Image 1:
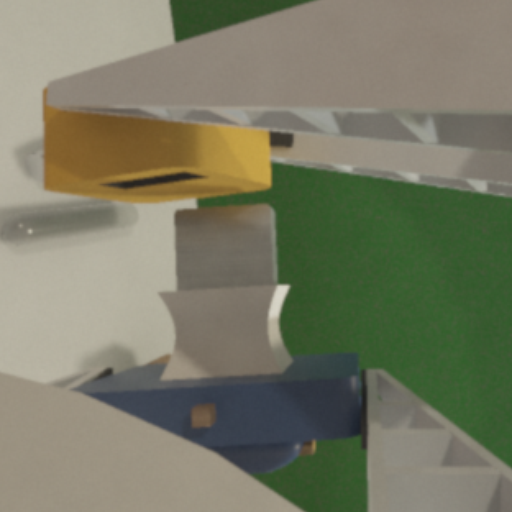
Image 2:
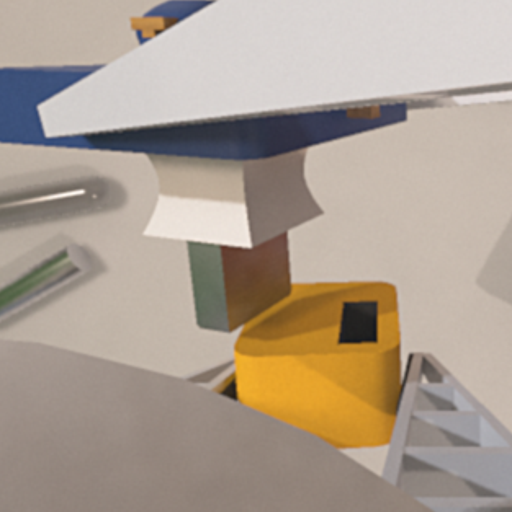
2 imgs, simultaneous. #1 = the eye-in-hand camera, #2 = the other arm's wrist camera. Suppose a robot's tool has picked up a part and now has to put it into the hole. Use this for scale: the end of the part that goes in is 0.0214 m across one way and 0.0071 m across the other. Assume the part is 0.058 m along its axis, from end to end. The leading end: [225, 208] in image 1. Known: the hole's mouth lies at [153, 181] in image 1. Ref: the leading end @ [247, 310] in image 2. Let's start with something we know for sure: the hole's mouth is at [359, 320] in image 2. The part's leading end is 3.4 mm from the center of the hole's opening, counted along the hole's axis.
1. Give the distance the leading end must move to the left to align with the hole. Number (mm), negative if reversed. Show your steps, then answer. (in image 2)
Leading end at [247, 310], hole at [359, 320]
Gap along the axis ≈ 3.4 mm
Pushed straight in, it lands at [249, 326]
Its miss has a component of 110.1 px to the left
Scale that way ≈ 5.02 px/mm
Offset = 110.1 / 5.02 = 21.9 mm
So: -21.9
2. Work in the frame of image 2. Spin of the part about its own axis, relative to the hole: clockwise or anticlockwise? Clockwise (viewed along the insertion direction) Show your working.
Across its leading end, its midline runs from [233, 308] to [262, 312]
Matched to the hole, that would run from [230, 311] to [265, 310]
So it's rolled about 25° clockwise
So: clockwise
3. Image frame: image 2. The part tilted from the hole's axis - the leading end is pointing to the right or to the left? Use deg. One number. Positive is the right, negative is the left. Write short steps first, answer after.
Leading end at [247, 310]
30 mm back along its center line: [234, 162]
If it were straight, that would be at [235, 162]
The difference has a component of 1.0 px to the left
At about 5.63 px/mm, that's 1.0 / 5.63 = 0.2 mm
Its rear end leans asin(0.2 / 30) = 0° that way
So: 0
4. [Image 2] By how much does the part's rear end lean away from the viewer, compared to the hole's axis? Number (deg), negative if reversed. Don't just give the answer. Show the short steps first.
Leading end at [247, 310]
30 mm back along its center line: [234, 162]
If it were straight, that would be at [235, 162]
The difference has a component of 0.2 px toward the viewer
At about 0.97 px/mm, that's 0.2 / 0.97 = 0.2 mm
Its rear end leans asin(0.2 / 30) = 0° that way
So: 0
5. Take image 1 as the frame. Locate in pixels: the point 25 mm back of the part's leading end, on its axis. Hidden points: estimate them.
[229, 319]
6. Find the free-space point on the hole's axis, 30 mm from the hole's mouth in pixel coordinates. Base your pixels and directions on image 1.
[156, 334]
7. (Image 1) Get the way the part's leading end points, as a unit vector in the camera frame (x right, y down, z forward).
[-0.06, -0.99, 0.08]
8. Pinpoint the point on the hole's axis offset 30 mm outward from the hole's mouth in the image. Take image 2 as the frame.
[354, 178]
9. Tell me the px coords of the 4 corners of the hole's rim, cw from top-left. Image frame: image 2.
[343, 301], [377, 300], [378, 343], [337, 344]
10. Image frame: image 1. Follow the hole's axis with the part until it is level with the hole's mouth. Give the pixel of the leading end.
[224, 193]
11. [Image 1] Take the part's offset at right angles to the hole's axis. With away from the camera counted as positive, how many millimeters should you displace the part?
-16.5 mm
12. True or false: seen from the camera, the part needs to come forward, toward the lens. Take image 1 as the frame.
True
